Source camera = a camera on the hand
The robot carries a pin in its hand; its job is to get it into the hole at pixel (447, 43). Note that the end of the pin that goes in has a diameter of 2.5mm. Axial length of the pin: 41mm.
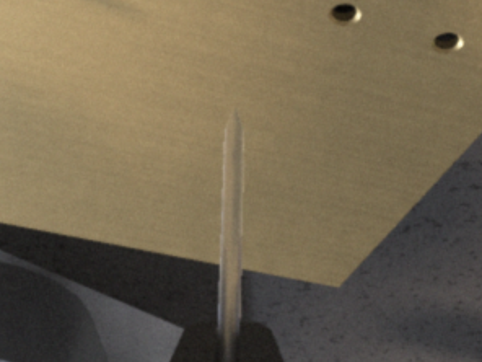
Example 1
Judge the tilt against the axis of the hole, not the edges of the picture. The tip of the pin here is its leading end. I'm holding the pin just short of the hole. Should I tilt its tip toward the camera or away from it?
Toward the camera.

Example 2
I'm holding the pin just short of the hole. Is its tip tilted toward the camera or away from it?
Away from the camera.

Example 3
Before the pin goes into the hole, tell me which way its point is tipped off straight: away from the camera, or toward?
Away

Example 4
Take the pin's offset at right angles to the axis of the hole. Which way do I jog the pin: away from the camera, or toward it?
toward

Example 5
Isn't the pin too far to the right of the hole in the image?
No
